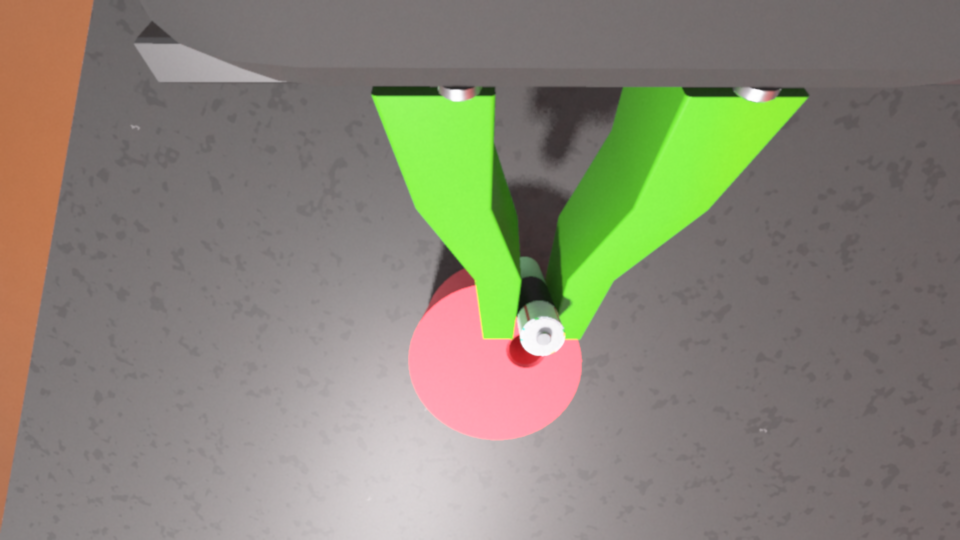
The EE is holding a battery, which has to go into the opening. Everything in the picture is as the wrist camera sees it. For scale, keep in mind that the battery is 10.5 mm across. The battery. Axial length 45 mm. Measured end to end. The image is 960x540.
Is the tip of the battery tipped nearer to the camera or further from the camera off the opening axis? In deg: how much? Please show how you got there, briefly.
Tip at (523, 271)
30 mm back along its center line: (535, 311)
If it were straight, that would be at (527, 301)
The difference has a component of 10.3 px further from the camera
At about 3.55 px/mm, that's 10.3 / 3.55 = 2.9 mm
Its rear end leans asin(2.9 / 30) = 6° that way, so its tip points nearer to the camera
Answer: nearer, 6°

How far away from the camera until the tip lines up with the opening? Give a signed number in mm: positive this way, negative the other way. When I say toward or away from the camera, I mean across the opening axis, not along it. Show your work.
Tip at (523, 271), opening at (526, 350)
Gap along the axis ≈ 4.5 mm
Pushed straight in, it lands at (523, 268)
Its miss has a component of 81.9 px nearer to the camera
Scale that way ≈ 2.67 px/mm
Offset = 81.9 / 2.67 = 30.7 mm
Answer: 30.7

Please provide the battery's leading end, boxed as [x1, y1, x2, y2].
[508, 257, 538, 285]

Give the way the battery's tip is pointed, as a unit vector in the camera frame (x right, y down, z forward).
[-0.01, -0.37, 0.93]

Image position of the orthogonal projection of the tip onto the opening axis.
(526, 355)
